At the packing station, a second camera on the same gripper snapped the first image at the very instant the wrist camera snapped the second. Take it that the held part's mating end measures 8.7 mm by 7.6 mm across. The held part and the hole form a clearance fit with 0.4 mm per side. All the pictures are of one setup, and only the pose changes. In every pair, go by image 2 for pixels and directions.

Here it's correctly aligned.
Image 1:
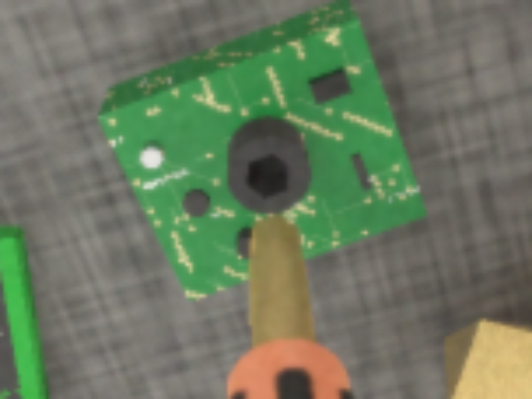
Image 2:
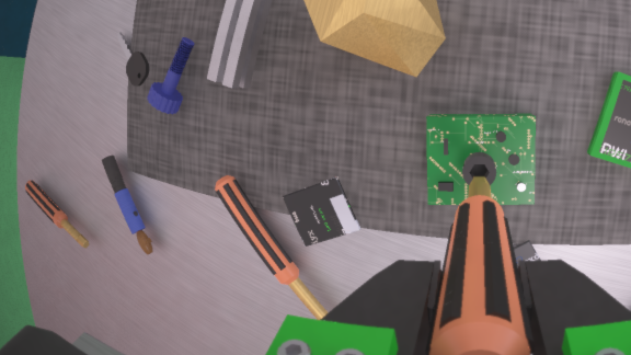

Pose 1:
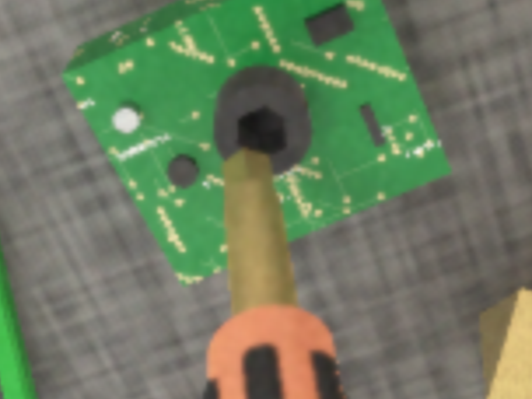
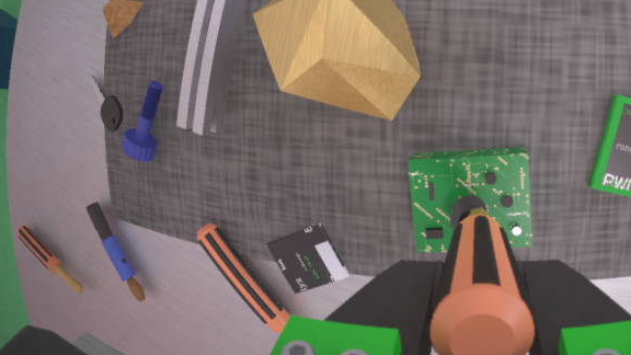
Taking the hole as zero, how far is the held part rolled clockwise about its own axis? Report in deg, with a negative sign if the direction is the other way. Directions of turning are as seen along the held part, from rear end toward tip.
-14
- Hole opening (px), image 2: [469, 220]

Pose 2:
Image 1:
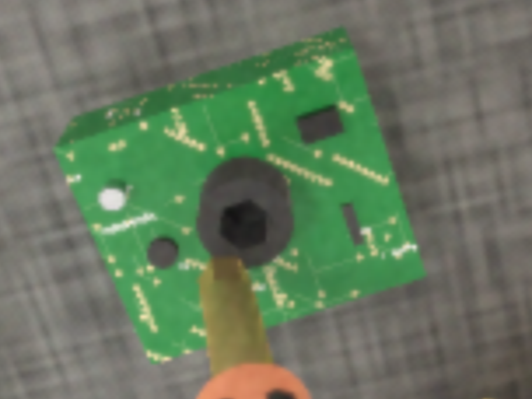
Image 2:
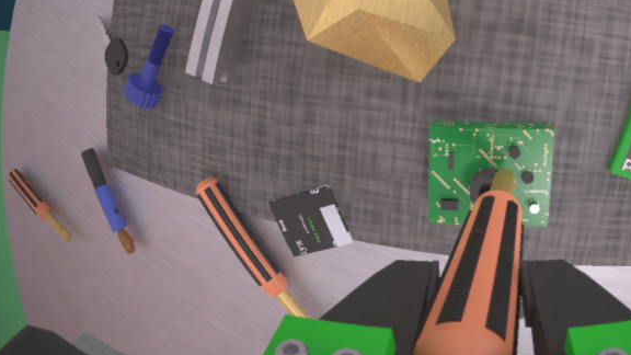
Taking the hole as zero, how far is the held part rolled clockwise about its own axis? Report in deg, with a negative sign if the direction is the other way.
18
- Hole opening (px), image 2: [488, 193]

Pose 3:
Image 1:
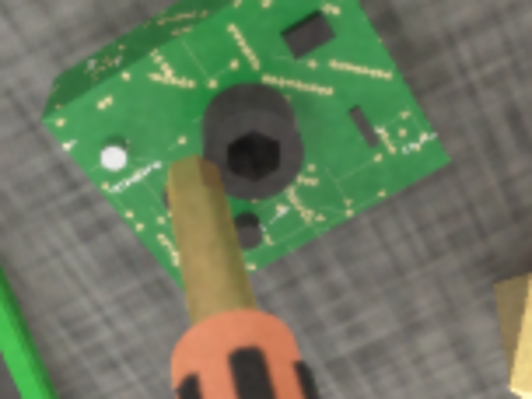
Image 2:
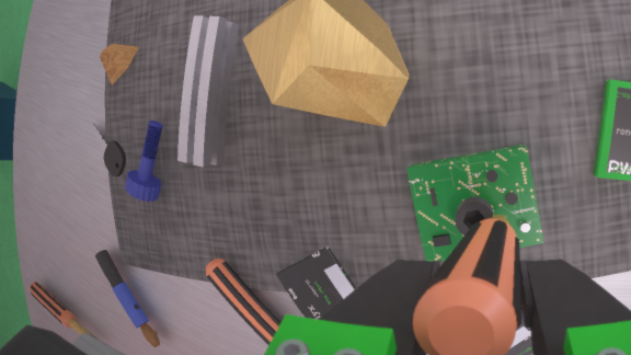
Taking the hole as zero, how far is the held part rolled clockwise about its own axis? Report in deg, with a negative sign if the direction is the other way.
10
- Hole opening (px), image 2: [474, 220]

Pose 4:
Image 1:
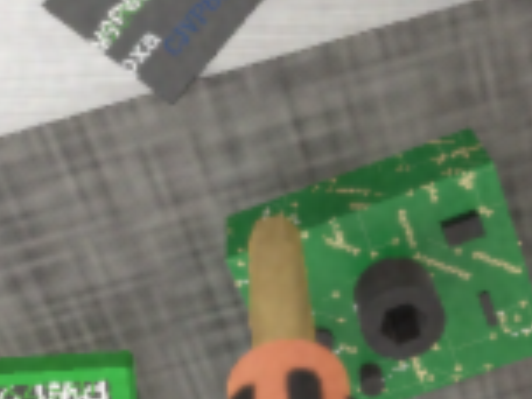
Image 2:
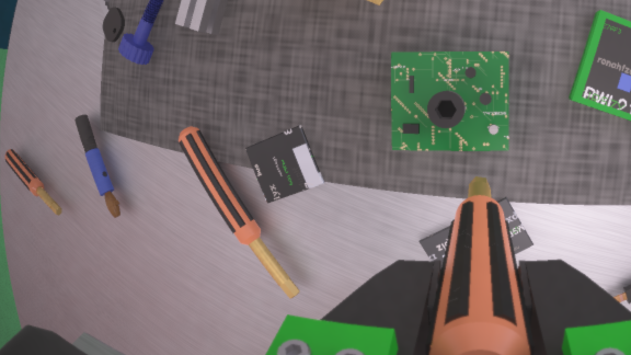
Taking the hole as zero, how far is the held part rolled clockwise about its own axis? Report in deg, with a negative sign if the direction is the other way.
9
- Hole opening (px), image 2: [445, 109]

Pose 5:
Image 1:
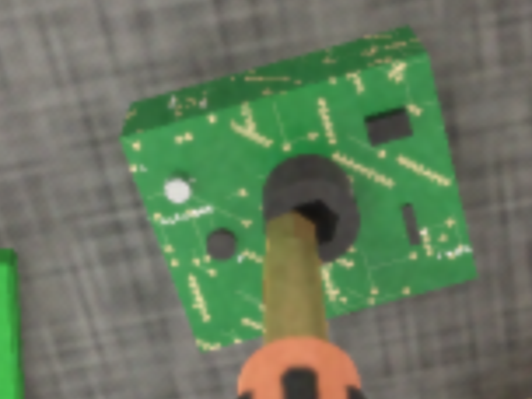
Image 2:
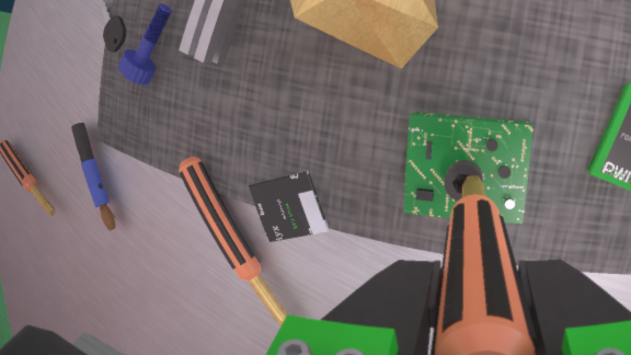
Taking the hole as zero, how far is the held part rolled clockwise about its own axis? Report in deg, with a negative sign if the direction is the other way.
-9
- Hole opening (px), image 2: [463, 183]
